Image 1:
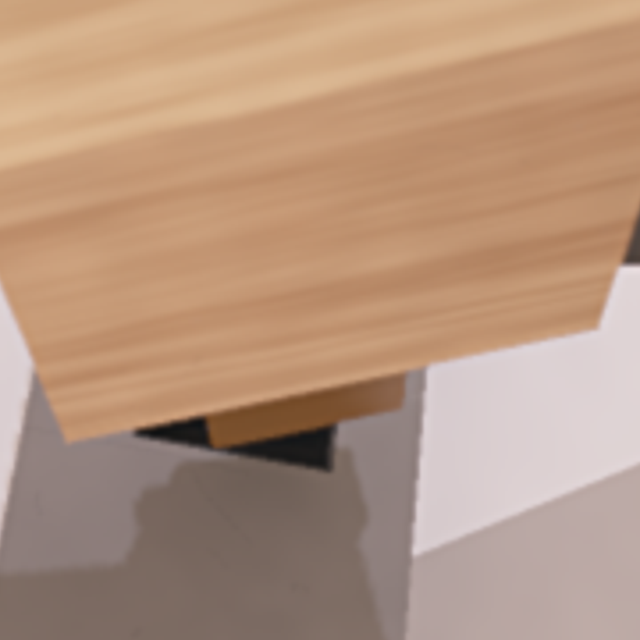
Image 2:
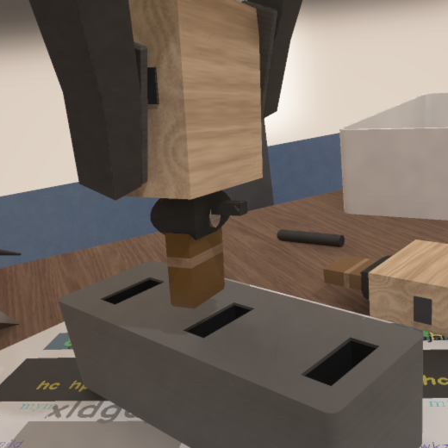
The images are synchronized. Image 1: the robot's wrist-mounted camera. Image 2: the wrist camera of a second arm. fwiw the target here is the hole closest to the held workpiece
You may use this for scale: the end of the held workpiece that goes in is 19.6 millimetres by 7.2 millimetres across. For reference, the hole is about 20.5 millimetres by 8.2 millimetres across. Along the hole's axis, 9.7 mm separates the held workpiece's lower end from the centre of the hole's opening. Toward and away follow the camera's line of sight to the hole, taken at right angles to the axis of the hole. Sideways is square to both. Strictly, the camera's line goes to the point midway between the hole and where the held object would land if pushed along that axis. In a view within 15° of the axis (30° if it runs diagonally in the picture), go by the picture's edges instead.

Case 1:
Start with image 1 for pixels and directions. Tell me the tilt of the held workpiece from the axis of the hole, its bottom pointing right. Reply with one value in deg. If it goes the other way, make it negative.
+8
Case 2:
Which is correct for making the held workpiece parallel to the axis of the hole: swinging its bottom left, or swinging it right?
left
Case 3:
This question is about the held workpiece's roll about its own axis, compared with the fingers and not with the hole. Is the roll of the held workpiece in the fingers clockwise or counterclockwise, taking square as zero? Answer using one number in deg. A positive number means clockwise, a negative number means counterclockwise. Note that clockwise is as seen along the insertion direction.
-9
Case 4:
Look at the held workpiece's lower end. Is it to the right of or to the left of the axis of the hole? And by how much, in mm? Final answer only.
6 mm right
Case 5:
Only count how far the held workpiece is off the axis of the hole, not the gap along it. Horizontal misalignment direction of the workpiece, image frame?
right
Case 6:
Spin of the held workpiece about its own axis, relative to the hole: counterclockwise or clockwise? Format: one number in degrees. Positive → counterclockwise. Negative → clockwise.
+21
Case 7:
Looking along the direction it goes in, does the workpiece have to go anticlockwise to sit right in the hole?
No
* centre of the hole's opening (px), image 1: (237, 414)
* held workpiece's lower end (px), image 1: (298, 398)
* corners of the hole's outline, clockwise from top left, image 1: (150, 364), (335, 396), (327, 467), (138, 432)
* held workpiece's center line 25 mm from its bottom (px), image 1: (292, 296)
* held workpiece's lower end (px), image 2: (199, 297)
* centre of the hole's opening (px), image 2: (219, 319)
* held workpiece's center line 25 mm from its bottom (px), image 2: (193, 212)
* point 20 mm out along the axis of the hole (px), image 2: (209, 258)
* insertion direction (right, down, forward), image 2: [0.10, 0.90, 0.42]
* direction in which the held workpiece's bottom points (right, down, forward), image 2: [0.02, 0.94, 0.33]
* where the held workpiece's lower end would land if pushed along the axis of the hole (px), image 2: (204, 326)
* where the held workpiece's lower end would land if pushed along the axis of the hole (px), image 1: (288, 429)
